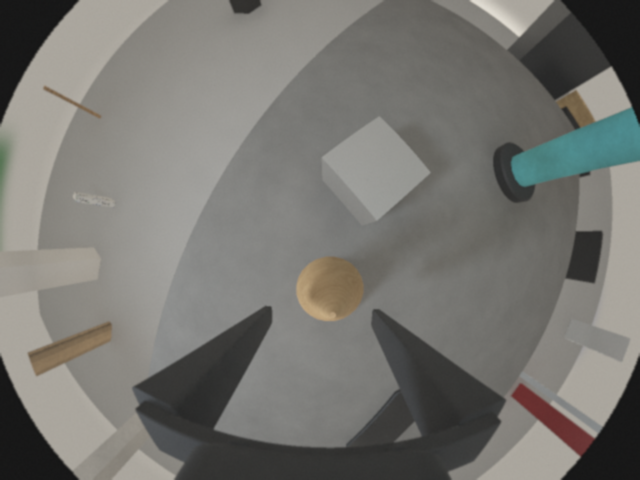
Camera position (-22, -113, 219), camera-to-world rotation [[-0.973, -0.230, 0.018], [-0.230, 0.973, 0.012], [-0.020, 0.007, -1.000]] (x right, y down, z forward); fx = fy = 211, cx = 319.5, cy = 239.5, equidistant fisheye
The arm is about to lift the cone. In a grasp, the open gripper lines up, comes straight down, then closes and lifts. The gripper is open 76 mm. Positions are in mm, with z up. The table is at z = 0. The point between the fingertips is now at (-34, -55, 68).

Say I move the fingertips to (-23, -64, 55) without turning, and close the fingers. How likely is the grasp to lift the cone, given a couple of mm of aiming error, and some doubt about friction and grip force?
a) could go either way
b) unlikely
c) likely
a

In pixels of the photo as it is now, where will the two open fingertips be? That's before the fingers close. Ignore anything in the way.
(265, 295) and (358, 299)
